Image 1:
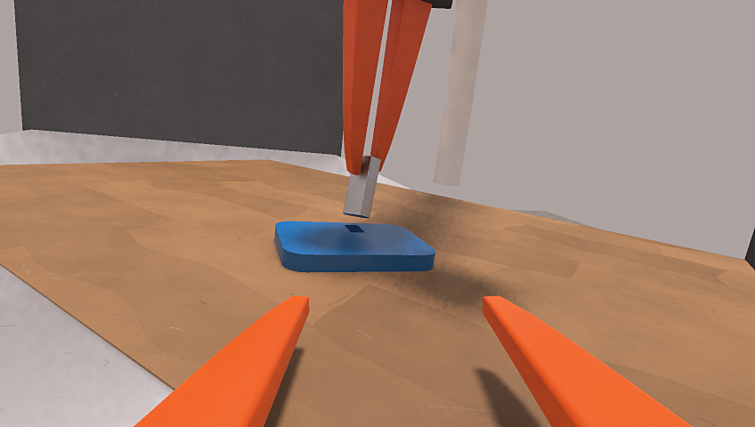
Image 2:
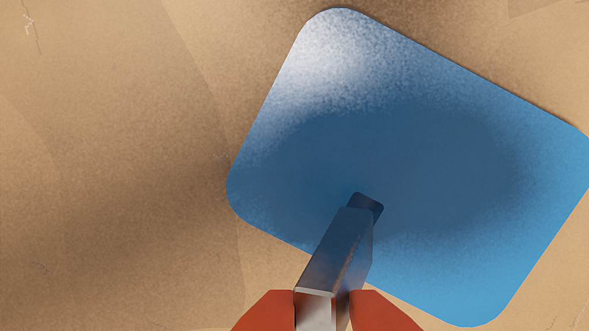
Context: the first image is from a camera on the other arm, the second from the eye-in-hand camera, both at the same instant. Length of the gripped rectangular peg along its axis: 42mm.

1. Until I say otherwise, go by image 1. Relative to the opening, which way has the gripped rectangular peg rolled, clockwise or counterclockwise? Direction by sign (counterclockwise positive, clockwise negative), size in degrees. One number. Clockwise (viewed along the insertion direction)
+27.3
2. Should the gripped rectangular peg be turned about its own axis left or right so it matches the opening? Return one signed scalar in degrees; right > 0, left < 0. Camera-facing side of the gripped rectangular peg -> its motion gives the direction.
-27.3
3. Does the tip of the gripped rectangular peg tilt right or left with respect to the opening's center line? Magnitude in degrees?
5.1° left
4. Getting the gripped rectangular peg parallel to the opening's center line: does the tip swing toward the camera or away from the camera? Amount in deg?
16.1° away
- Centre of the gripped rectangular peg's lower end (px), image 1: [355, 216]
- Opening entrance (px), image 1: [354, 228]
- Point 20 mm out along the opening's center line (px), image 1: [357, 200]
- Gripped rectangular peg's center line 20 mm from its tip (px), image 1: [361, 187]
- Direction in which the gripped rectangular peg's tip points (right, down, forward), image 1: [-0.19, 0.98, -0.07]
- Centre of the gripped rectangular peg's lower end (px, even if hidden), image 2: [356, 235]
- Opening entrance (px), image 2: [355, 223]
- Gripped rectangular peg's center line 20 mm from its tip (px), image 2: [338, 273]
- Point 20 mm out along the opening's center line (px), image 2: [357, 251]
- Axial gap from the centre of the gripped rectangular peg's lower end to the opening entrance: 8.7 mm
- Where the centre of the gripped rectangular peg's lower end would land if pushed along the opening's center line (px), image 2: [355, 223]
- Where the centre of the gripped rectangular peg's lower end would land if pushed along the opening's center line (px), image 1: [354, 228]
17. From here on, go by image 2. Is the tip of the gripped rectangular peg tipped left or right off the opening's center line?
Right
